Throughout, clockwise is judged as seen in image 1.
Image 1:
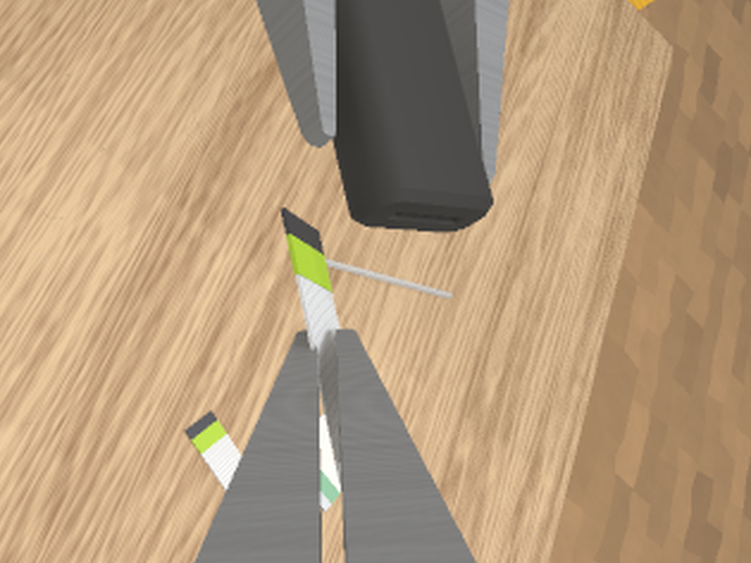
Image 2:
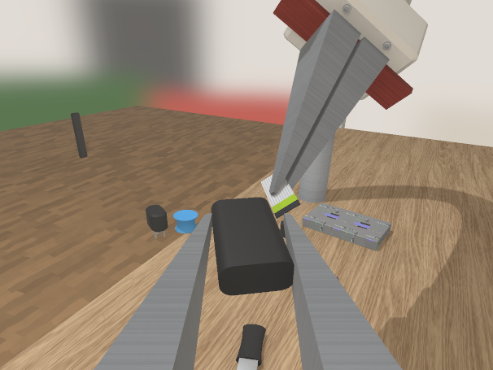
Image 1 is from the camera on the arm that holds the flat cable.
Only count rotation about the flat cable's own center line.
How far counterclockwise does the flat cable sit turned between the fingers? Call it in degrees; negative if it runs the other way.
22
